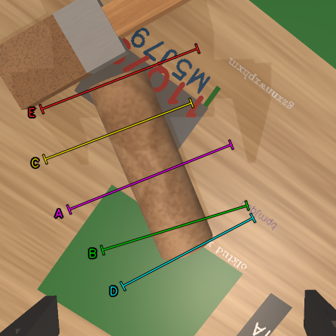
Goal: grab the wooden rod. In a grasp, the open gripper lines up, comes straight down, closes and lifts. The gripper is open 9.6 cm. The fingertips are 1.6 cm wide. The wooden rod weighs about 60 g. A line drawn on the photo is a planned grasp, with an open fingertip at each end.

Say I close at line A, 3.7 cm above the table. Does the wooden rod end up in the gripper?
No
